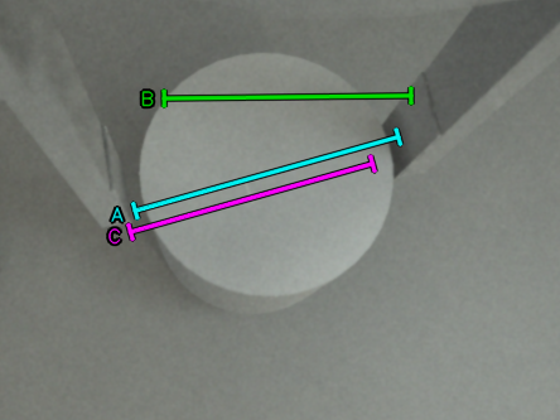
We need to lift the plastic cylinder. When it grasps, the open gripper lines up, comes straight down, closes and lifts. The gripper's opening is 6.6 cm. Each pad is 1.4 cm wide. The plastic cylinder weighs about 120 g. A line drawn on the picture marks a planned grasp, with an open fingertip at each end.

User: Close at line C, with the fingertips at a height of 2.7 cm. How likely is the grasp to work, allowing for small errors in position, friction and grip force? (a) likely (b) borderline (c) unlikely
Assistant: a
